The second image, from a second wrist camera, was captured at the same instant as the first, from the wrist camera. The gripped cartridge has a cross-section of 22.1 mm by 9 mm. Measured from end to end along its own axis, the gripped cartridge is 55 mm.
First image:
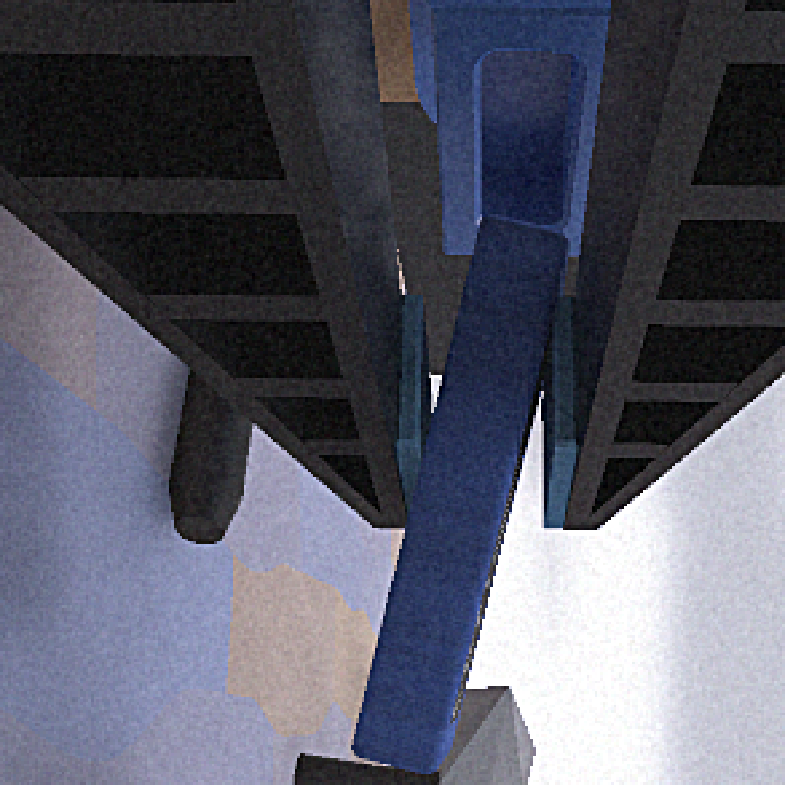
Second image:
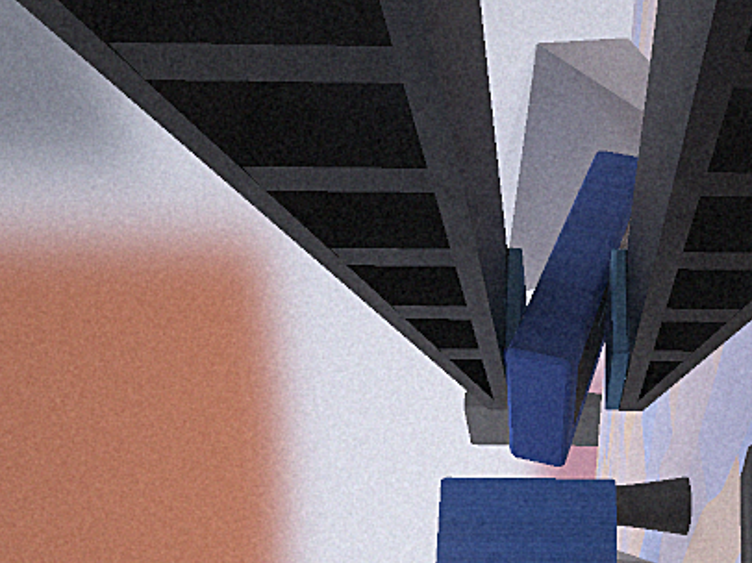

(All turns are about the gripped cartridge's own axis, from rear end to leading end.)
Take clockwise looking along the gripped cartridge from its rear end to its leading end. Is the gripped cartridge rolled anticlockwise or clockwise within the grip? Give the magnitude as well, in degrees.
Anticlockwise, 2 degrees
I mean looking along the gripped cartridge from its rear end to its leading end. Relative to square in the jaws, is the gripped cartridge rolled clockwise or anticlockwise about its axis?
Anticlockwise
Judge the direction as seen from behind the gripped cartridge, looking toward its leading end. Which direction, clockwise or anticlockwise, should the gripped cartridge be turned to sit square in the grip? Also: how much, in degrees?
Clockwise, 2 degrees
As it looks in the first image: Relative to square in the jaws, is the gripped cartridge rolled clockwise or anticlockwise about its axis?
Anticlockwise
